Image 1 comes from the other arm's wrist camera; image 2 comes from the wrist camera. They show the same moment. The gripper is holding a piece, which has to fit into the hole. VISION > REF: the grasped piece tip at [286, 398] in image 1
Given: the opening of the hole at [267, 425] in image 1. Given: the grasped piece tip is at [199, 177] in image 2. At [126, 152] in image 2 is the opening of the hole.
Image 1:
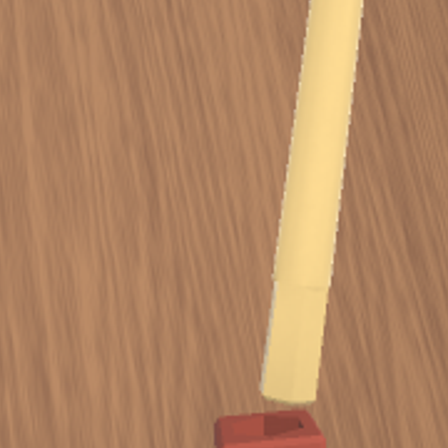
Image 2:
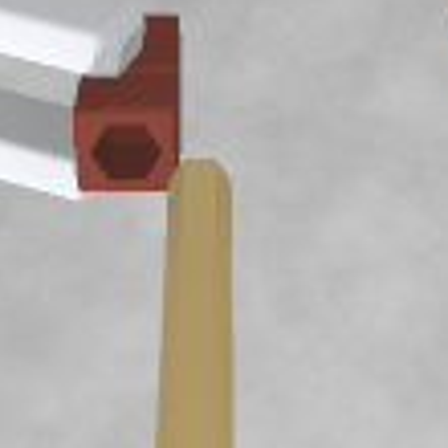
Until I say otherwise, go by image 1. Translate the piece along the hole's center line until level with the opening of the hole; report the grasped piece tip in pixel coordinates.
[286, 404]
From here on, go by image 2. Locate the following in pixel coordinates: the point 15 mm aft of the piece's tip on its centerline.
[197, 298]
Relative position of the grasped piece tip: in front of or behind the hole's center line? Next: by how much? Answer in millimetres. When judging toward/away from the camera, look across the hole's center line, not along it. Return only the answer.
2.0 mm behind
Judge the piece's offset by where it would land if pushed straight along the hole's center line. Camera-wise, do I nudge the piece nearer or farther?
nearer
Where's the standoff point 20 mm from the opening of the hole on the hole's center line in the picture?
[113, 282]
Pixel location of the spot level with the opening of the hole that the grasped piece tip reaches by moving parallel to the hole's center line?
[199, 175]
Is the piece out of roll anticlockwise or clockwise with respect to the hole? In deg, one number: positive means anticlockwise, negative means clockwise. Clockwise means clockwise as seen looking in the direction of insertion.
0
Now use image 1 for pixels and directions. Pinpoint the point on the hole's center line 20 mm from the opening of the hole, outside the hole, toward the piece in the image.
[262, 177]
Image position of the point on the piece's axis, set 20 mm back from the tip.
[314, 176]
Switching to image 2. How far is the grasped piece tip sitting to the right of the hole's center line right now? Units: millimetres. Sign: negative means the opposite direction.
6.6
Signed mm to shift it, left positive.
6.6 mm
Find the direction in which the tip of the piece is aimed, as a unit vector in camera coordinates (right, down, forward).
[-0.02, -0.54, 0.84]
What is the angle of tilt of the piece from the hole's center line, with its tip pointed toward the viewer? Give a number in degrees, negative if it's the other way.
10
